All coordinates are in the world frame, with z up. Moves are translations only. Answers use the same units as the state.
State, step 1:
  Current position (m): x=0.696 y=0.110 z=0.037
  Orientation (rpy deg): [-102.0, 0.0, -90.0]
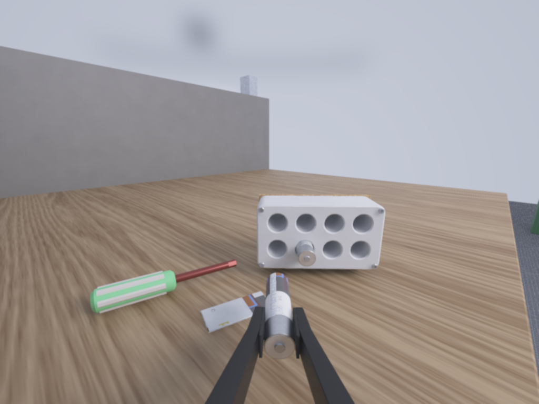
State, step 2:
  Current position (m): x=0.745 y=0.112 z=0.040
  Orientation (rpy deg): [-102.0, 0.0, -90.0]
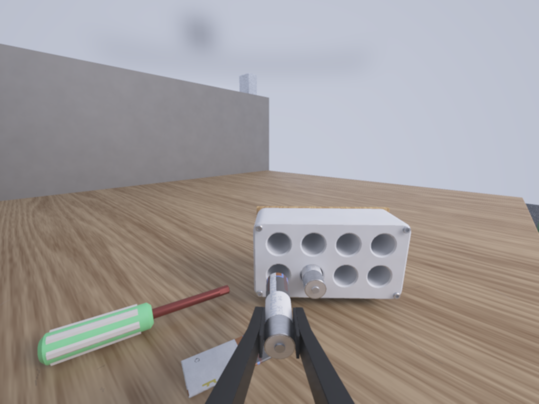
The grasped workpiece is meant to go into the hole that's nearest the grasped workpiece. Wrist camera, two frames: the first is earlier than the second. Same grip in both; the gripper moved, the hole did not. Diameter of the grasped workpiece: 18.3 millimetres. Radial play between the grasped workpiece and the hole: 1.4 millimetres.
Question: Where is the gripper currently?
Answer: x=0.745 y=0.112 z=0.040
